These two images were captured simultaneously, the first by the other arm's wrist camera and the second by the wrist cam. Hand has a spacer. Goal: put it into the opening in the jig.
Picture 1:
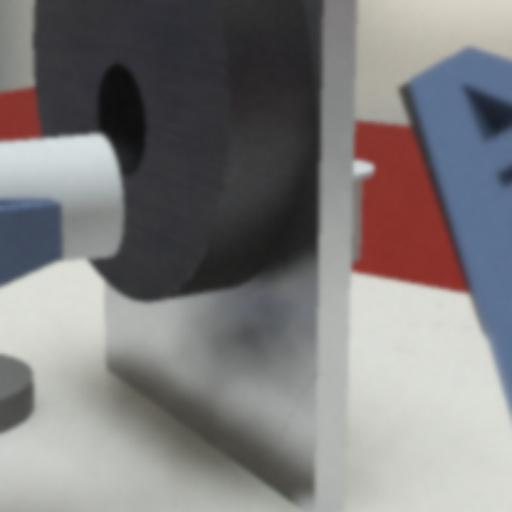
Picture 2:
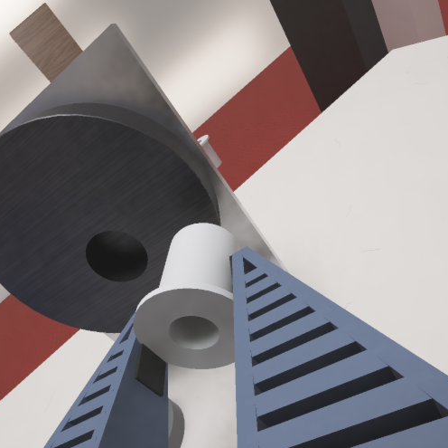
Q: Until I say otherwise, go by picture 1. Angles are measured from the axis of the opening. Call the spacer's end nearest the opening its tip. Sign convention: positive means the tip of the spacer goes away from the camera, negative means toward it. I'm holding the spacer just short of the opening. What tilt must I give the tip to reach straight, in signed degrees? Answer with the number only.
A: 7

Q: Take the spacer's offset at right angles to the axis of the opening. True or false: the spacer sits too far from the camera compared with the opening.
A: False

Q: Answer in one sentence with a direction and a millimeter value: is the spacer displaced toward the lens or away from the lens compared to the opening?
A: It is displaced 35 mm toward the lens.

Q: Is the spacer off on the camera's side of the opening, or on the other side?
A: the camera's side

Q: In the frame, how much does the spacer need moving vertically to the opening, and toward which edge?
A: 14 mm, toward the top edge

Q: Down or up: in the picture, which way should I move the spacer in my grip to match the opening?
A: up
